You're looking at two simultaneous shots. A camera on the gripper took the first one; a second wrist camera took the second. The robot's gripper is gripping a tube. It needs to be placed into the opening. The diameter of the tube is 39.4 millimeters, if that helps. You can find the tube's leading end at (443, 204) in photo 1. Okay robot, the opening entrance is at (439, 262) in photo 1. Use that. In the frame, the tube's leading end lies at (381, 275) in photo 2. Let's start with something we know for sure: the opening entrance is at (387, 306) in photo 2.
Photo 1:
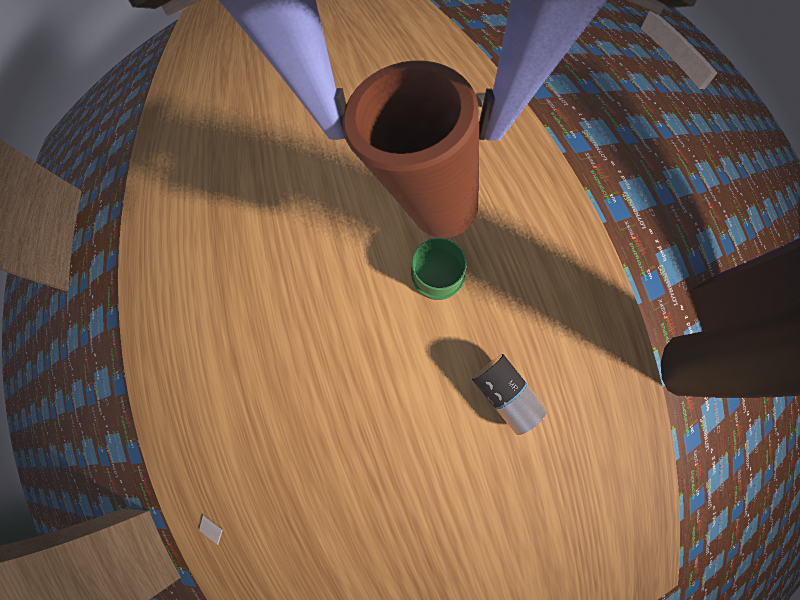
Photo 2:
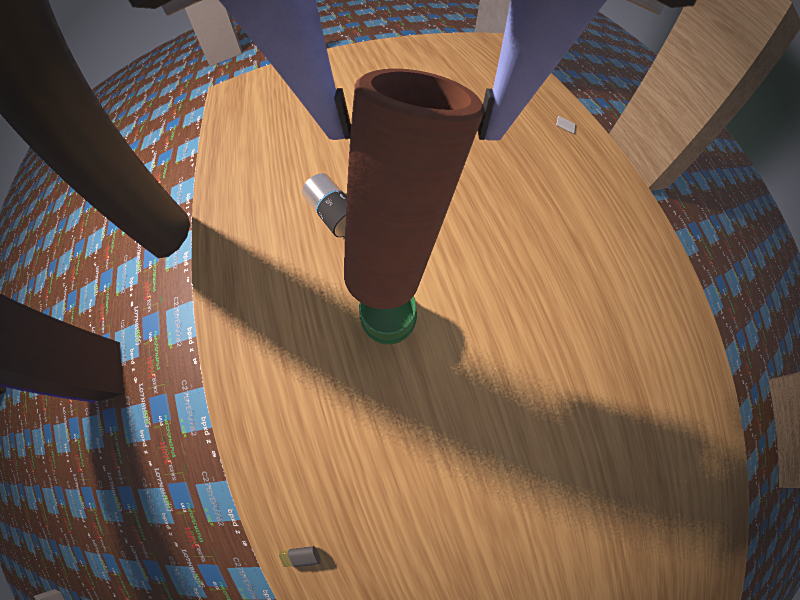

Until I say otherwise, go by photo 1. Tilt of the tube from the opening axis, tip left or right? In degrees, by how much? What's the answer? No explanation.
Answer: Right, 7 degrees
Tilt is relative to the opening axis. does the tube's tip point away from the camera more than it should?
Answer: yes
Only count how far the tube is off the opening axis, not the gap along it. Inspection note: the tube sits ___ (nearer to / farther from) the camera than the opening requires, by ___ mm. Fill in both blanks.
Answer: Farther from, 8.9 mm
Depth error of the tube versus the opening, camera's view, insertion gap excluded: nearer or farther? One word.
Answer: farther
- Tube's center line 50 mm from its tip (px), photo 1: (431, 171)
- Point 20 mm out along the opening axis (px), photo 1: (440, 254)
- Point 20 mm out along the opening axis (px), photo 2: (386, 297)
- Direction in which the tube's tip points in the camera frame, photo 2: [-0.16, 0.50, 0.85]
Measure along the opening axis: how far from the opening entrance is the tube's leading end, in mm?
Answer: Unclear from this far: probably 58 to 84 mm. A closer look would help.
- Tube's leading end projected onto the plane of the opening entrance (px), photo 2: (386, 317)
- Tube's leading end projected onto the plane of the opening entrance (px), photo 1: (439, 252)
